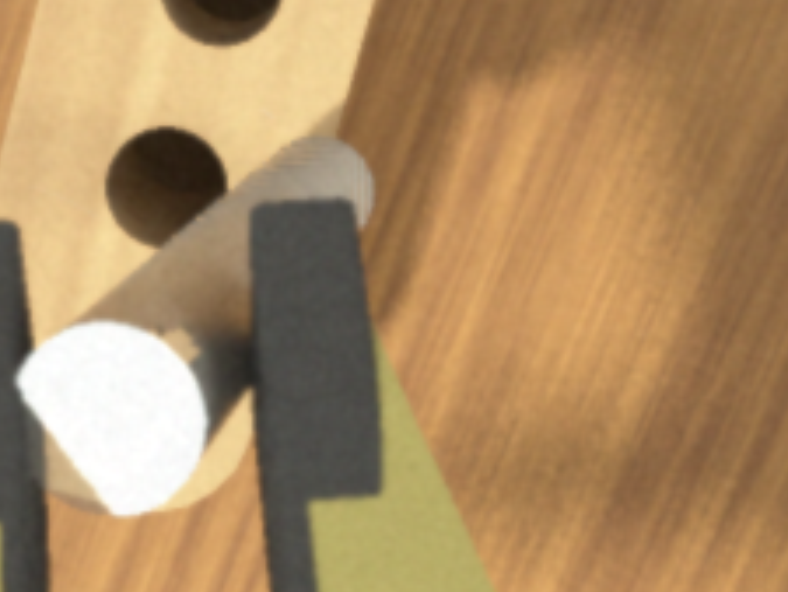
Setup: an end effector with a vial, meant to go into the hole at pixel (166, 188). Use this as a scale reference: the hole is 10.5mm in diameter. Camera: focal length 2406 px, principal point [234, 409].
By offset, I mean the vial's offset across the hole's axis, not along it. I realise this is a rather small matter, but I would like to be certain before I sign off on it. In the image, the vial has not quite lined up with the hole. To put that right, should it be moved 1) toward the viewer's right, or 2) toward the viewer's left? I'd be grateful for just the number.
2
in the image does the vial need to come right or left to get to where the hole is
left
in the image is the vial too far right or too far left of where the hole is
too far right
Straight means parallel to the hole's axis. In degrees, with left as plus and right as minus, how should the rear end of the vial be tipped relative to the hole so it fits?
-7°
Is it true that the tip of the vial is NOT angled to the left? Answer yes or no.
yes
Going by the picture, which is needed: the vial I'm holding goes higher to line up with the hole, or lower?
lower
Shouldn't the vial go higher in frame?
No
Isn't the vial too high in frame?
Yes
